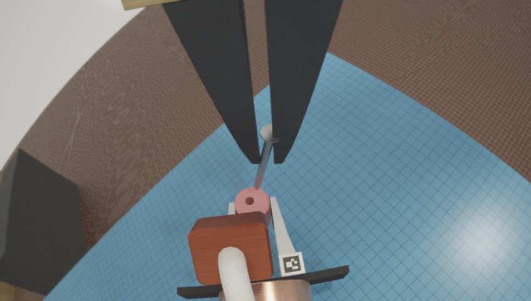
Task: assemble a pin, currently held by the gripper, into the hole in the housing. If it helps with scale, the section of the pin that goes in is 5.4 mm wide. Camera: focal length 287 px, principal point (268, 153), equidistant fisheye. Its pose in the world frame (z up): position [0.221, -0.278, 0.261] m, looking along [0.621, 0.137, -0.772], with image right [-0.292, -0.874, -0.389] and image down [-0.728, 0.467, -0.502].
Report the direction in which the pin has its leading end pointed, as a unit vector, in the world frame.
[0.16, 0.50, -0.85]
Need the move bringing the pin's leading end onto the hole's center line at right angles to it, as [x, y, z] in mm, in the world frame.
[1.8, 6.0, 2.3]
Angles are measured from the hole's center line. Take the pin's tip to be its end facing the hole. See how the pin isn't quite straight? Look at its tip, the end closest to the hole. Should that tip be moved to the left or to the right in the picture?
Right
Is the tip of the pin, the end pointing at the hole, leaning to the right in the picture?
No
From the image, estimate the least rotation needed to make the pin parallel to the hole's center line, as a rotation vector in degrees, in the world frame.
[-10, 4, 1]
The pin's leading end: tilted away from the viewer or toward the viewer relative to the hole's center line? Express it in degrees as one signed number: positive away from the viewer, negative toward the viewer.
+3.5
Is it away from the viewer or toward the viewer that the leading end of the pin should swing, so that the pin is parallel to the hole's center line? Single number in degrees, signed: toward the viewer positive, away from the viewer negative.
+3.5
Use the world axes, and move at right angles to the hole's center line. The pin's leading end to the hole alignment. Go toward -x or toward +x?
+x
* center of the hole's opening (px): (249, 200)
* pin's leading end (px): (256, 190)
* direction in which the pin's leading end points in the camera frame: [-0.15, 0.55, 0.82]
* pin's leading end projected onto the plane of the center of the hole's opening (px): (257, 200)
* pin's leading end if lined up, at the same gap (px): (247, 190)
